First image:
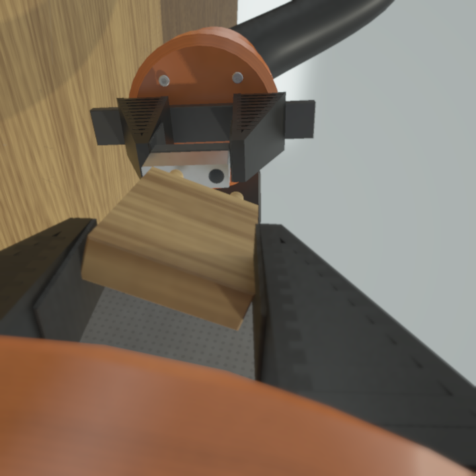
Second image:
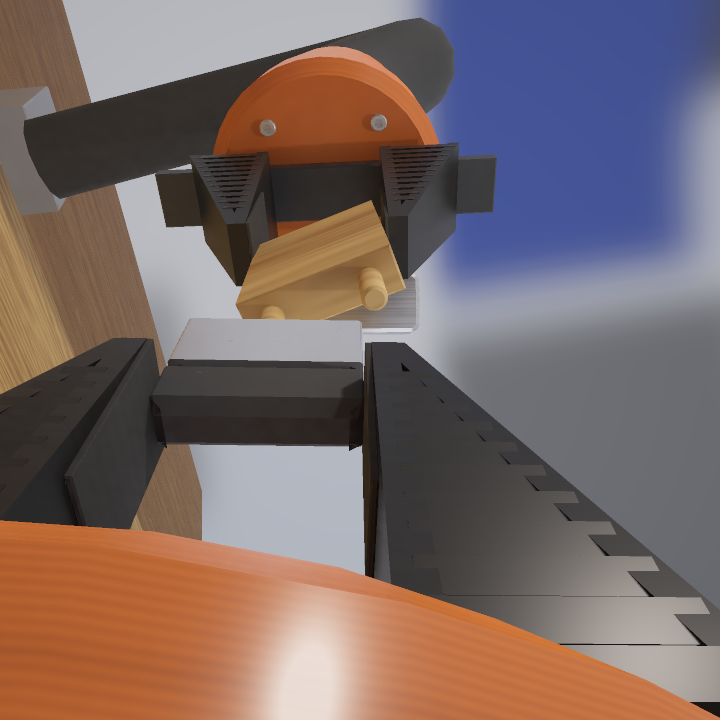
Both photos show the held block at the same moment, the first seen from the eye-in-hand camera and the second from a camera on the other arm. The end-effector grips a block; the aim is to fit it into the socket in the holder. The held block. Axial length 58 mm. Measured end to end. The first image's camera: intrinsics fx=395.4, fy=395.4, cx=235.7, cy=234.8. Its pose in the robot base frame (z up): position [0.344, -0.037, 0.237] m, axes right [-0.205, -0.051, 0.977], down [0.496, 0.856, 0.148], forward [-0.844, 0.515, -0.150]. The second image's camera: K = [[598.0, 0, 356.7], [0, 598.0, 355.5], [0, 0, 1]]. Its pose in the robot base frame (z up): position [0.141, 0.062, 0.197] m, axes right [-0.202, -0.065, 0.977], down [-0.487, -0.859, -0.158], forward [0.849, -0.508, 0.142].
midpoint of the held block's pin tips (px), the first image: (206, 187)
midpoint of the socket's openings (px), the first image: (185, 177)
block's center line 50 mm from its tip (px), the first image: (174, 265)
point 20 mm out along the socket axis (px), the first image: (177, 204)
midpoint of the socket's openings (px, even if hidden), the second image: (276, 341)
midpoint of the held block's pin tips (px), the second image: (321, 319)
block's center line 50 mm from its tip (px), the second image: (320, 246)
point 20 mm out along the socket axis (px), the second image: (287, 291)
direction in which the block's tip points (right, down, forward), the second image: [0.06, 0.42, -0.91]
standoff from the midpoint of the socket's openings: 5.8 mm
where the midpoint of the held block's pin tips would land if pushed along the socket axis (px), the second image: (319, 335)
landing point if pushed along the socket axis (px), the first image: (207, 179)
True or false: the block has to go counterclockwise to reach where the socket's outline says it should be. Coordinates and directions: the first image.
True.
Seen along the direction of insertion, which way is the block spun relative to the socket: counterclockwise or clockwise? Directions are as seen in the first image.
It's spun clockwise.
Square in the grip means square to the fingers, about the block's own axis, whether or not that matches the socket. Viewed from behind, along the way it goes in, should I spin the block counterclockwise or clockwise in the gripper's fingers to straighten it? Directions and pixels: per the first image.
counterclockwise
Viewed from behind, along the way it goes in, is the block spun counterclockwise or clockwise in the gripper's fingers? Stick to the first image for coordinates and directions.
clockwise
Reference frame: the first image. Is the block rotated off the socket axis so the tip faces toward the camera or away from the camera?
away
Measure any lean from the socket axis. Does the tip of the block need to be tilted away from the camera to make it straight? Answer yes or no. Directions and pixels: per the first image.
no
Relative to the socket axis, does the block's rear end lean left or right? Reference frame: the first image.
left
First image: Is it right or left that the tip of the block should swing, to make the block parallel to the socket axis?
left
